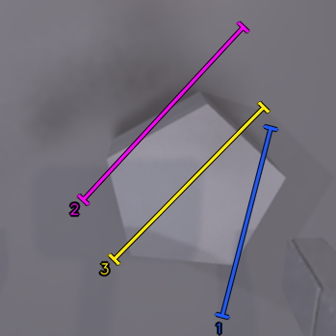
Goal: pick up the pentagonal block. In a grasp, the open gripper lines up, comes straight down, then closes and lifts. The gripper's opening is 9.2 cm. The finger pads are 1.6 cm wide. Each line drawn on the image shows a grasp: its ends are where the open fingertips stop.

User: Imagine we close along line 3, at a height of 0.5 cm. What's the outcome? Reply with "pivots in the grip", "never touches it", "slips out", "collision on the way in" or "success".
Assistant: success
